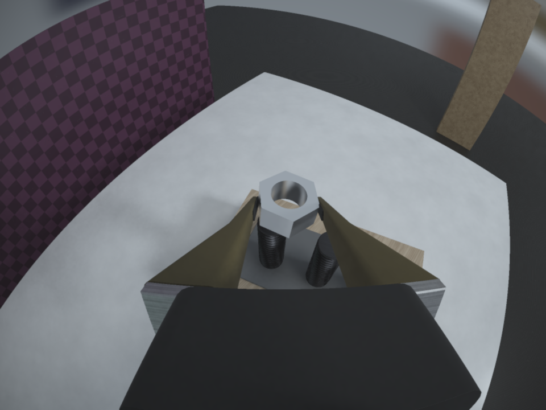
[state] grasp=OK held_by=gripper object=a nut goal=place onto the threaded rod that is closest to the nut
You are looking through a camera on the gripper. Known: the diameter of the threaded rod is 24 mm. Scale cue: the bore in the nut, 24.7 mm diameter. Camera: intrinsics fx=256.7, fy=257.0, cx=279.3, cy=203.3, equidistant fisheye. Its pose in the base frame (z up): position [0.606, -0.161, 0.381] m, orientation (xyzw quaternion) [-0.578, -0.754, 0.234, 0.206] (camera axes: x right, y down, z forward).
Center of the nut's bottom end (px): (285, 212)
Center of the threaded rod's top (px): (272, 221)
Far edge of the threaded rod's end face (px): (273, 209)
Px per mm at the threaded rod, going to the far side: 1.1
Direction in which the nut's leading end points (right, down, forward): [-0.11, 0.62, 0.78]
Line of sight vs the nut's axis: 37 deg
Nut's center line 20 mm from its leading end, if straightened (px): (287, 195)
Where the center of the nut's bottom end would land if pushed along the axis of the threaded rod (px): (284, 218)

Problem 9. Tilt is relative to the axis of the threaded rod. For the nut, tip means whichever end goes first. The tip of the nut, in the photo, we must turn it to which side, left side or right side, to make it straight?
right

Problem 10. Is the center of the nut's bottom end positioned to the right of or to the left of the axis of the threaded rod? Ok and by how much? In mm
Right, 9.0 mm

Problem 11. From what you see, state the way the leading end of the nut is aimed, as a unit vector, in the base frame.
[0.05, -0.06, -1.00]

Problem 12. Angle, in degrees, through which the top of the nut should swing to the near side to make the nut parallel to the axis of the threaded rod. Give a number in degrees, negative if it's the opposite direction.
+2

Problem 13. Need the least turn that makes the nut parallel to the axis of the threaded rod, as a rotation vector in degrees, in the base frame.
[3, 3, 0]

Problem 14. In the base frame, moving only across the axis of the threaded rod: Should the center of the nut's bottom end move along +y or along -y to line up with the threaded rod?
-y

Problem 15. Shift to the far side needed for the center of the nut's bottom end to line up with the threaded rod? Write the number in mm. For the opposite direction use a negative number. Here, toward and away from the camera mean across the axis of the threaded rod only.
-3.2

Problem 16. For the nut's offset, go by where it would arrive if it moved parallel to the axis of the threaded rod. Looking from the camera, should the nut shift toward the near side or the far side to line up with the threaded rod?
Near side
